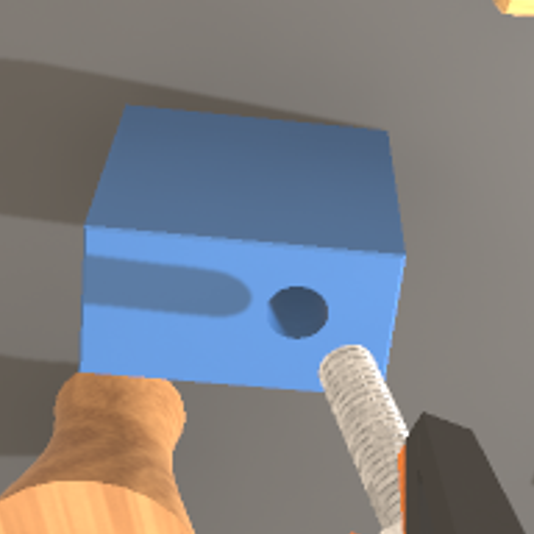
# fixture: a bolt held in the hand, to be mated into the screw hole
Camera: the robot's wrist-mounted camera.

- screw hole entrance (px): (297, 312)
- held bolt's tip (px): (344, 365)
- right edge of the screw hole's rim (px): (328, 312)
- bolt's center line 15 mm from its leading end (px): (381, 447)
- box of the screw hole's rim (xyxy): [265, 286, 328, 338]
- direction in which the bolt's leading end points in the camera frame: [-0.31, -0.49, 0.81]
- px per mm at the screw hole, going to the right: 6.8
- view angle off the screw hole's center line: 35 degrees
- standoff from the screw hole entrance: 12 mm
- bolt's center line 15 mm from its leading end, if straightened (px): (348, 440)
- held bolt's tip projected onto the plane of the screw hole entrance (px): (342, 313)
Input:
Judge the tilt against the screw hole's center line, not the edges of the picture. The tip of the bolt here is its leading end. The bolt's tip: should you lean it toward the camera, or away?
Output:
away
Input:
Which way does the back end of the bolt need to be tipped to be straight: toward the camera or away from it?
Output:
The back end needs to be tipped toward the camera.
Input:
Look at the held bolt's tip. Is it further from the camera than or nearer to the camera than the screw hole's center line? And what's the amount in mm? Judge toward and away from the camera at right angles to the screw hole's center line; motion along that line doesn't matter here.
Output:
0 mm
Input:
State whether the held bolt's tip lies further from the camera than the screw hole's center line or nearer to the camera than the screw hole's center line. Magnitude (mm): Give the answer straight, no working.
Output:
0 mm
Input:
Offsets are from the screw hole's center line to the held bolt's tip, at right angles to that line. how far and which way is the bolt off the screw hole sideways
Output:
7 mm right
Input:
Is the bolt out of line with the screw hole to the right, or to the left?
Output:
right
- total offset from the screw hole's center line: 7 mm
